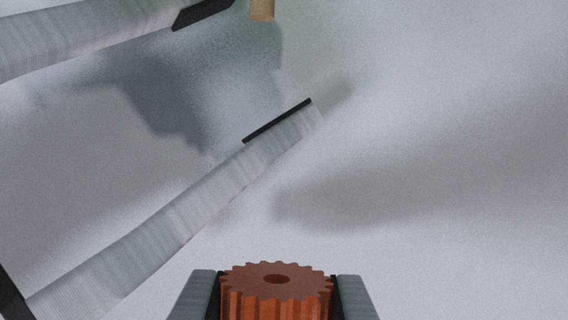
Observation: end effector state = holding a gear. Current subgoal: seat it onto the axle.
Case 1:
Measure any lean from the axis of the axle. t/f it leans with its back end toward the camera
false
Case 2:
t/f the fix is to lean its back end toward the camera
true
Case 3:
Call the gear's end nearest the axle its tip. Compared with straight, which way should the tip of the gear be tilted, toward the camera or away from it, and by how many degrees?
Away from the camera, 6.3°
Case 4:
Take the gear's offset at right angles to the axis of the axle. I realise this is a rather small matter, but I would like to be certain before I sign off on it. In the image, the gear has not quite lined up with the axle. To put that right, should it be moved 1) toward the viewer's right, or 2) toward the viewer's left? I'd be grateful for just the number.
2
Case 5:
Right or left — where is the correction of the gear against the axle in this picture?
Left
